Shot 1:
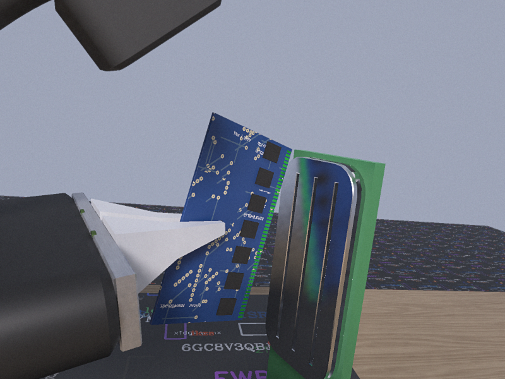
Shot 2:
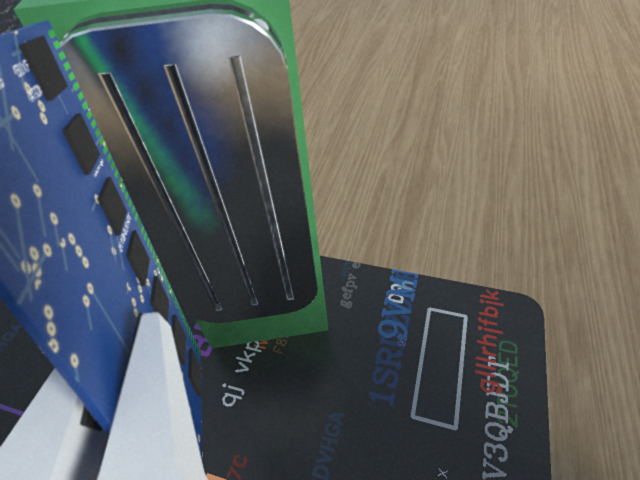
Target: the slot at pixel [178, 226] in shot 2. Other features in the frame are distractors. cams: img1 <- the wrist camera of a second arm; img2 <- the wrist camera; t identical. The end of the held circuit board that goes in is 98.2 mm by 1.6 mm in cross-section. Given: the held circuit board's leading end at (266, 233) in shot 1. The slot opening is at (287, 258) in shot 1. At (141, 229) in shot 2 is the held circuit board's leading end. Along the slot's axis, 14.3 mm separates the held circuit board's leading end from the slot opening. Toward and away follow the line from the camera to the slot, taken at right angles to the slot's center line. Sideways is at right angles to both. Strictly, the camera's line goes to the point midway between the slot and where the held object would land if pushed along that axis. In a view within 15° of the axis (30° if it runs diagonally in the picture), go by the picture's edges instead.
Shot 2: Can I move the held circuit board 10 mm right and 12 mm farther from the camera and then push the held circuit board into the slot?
No. Swing the held circuit board's back end 17 deg farther from the camera, pivoting on its leading end. Then make that move, and guide it straight in.
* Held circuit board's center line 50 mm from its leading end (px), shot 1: (194, 220)
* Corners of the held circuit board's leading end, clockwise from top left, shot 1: (289, 153), (291, 153), (243, 315), (241, 314)
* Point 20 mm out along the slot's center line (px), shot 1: (258, 262)
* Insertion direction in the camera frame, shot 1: [0.81, -0.01, 0.58]
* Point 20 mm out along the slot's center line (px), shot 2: (171, 277)
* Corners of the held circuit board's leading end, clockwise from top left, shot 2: (47, 35), (55, 34), (198, 346), (193, 347)
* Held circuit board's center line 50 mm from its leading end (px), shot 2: (109, 380)
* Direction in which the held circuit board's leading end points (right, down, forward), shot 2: [-0.25, -0.53, 0.81]
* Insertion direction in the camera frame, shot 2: [-0.13, -0.75, 0.65]
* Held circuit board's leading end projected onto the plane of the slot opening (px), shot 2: (149, 192)
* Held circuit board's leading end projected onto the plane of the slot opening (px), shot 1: (286, 232)
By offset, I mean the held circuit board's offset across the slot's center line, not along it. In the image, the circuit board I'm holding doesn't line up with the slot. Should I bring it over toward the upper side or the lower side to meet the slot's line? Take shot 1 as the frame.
lower
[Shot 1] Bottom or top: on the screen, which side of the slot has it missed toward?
top
